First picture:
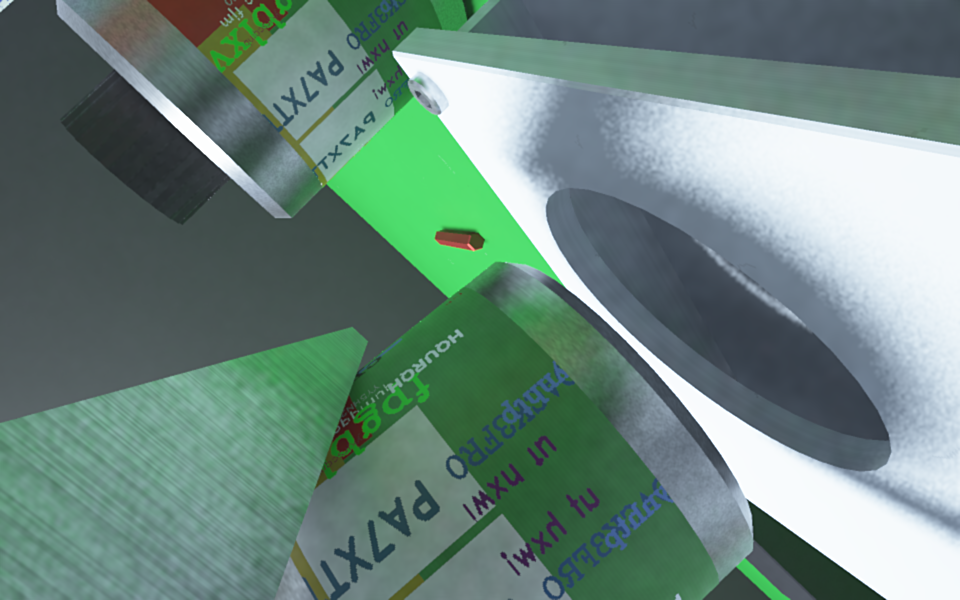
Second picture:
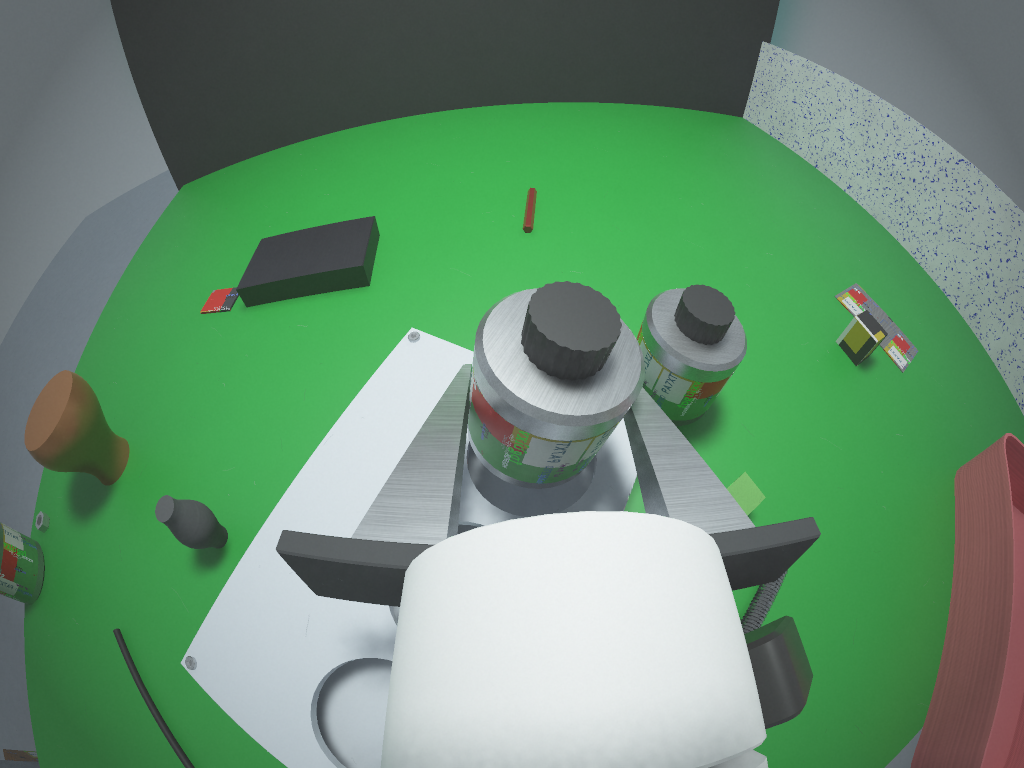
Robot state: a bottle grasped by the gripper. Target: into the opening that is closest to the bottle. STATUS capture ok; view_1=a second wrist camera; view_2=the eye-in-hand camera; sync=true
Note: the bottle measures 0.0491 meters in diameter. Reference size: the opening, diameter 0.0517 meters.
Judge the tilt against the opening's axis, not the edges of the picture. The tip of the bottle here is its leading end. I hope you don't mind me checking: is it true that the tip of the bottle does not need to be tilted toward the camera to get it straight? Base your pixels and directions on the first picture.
No
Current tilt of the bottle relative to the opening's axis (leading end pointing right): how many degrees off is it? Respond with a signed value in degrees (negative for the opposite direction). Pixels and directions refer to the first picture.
7
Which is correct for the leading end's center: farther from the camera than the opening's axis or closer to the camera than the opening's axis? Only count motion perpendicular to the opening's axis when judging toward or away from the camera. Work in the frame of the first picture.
farther
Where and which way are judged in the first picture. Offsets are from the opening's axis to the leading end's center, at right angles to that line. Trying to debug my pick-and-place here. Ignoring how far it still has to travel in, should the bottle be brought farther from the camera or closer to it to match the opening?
Closer
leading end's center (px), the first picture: (616, 394)
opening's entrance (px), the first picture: (693, 331)
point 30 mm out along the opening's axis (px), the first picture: (539, 506)
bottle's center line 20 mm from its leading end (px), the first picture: (504, 492)
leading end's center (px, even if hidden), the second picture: (532, 428)
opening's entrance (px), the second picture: (532, 454)
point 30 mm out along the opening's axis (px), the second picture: (536, 416)
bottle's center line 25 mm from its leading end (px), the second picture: (546, 392)
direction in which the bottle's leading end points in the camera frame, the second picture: [-0.14, 0.56, 0.82]
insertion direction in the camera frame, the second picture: [0.00, 0.57, 0.82]
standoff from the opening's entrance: 12.2 mm
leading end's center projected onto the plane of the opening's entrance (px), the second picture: (531, 443)
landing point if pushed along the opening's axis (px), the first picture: (675, 329)
